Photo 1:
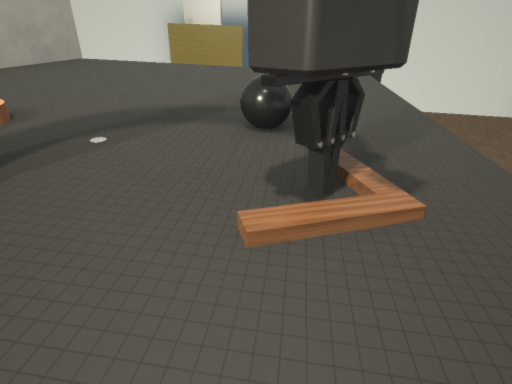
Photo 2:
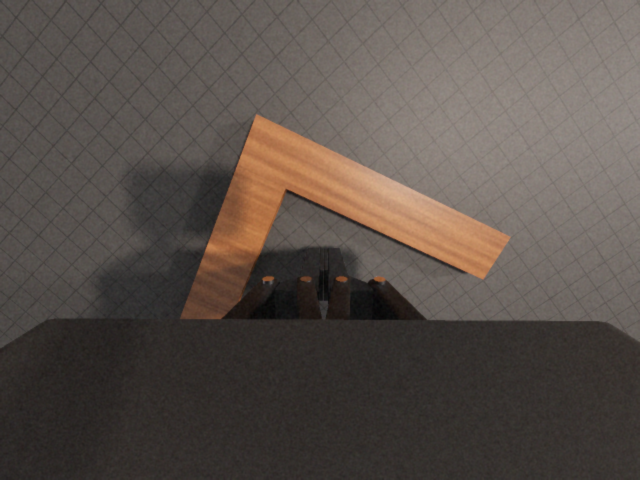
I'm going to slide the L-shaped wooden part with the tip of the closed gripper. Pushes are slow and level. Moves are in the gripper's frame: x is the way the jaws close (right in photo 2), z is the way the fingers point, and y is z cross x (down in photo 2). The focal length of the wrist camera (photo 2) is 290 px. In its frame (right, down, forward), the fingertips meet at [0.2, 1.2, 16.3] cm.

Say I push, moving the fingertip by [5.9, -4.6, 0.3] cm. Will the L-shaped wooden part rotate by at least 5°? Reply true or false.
true

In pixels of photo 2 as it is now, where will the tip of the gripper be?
[438, 177]

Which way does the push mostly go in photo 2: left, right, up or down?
right
